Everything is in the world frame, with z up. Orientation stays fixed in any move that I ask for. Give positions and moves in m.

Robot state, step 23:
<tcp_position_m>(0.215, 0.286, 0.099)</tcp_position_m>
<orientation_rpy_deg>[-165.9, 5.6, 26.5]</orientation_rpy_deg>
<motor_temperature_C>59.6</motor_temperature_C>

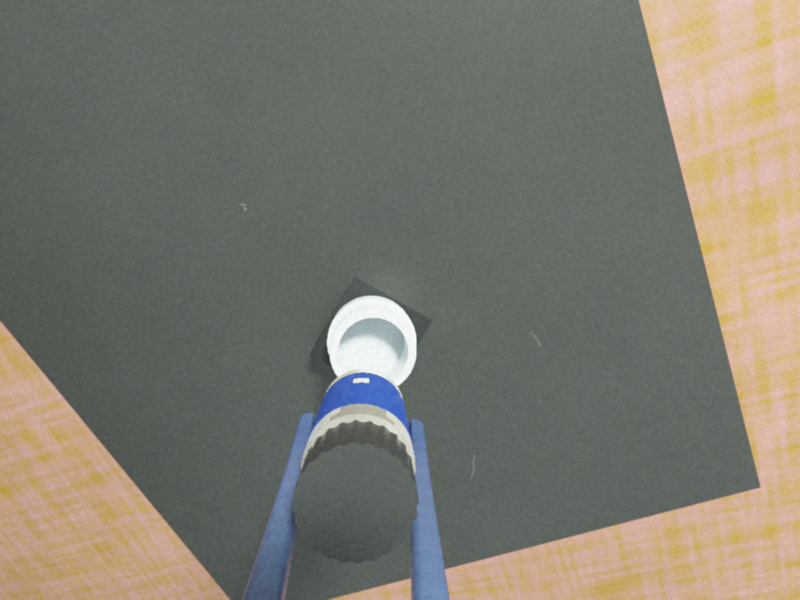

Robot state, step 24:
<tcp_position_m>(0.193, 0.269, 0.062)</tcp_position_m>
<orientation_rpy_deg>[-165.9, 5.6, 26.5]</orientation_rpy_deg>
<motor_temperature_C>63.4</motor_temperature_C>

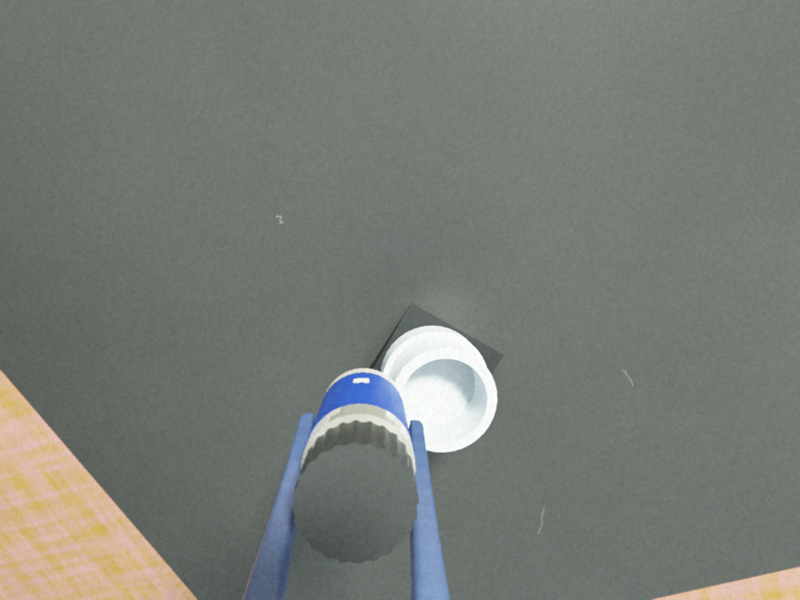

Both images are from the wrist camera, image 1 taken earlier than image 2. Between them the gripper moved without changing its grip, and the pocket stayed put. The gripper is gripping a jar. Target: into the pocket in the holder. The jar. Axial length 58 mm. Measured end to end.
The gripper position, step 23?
(0.215, 0.286, 0.099)
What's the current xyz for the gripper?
(0.193, 0.269, 0.062)
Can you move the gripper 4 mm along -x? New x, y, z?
(0.189, 0.269, 0.062)
